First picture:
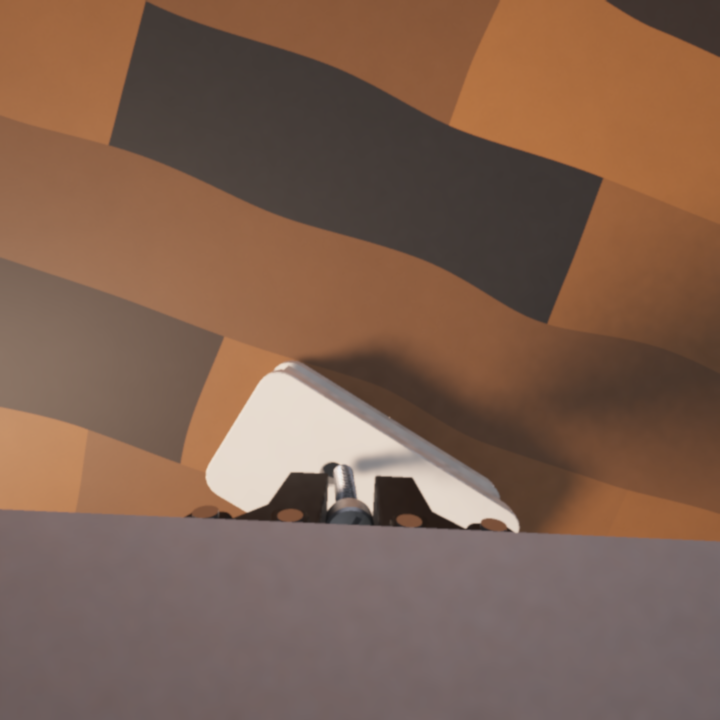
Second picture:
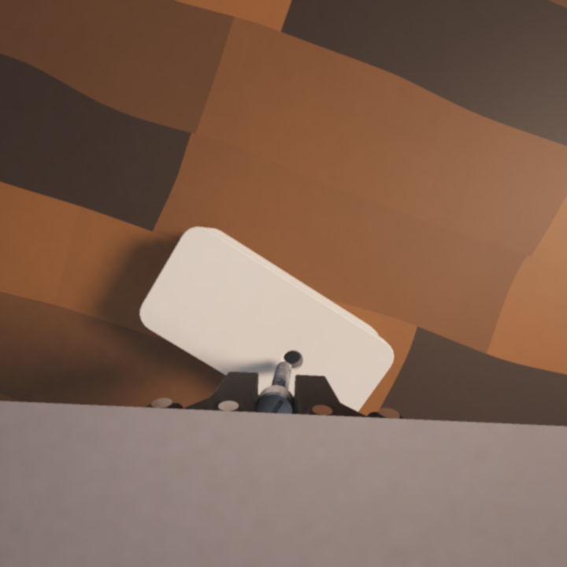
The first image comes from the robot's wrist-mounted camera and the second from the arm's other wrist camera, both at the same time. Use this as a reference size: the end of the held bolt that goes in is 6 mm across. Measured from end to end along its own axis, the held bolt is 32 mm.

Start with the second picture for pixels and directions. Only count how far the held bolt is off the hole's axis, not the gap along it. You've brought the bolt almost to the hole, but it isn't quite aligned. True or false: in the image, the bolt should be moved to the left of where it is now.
False

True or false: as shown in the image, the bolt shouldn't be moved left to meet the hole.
True

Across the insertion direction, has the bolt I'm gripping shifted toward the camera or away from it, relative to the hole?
It has shifted away from the camera.

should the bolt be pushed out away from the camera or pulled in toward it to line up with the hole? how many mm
pulled in toward the camera, 1.8 mm
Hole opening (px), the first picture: x=333, y=474
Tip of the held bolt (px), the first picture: x=343, y=472
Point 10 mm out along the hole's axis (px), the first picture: x=331, y=488
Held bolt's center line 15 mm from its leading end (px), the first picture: x=346, y=495
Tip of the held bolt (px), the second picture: x=283, y=368
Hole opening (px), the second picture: x=292, y=360
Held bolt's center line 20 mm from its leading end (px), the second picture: x=278, y=391
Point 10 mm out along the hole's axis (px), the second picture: x=293, y=370
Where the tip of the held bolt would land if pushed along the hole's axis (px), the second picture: x=283, y=364
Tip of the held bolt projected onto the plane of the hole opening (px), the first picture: x=343, y=468

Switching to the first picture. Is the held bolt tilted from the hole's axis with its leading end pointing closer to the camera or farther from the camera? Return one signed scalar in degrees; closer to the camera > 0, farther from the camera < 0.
0

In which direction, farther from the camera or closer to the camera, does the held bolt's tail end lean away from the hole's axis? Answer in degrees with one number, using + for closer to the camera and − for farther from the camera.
0

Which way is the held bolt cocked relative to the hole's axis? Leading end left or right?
Left

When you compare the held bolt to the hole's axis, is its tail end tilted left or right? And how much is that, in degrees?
5° right

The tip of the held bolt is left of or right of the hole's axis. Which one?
Right

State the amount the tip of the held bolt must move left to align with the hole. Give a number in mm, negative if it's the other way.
+3.1
